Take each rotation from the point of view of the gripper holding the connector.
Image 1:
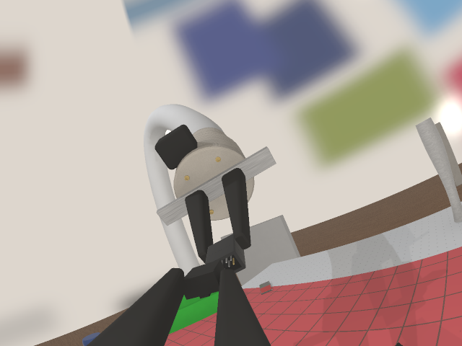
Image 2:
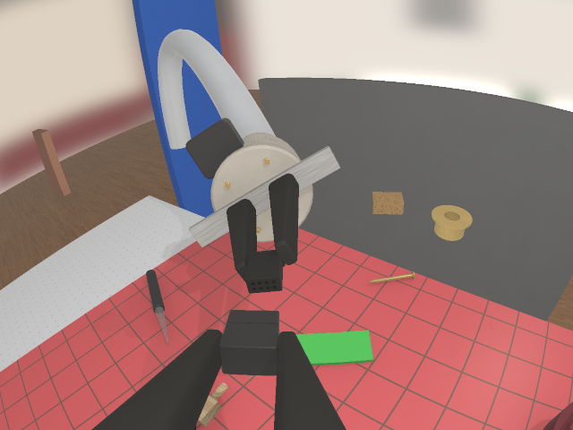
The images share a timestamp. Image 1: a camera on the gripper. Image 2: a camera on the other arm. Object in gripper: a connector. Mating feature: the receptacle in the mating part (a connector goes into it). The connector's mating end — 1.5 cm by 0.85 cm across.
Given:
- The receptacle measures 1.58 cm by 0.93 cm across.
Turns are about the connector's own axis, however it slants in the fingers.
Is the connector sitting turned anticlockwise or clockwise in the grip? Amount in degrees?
anticlockwise, 21 deg
